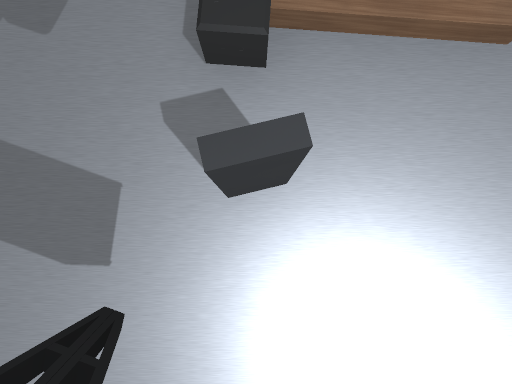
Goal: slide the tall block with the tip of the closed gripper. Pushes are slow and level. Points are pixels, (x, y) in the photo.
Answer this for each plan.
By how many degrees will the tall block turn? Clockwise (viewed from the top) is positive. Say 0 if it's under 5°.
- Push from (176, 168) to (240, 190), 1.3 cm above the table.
-20
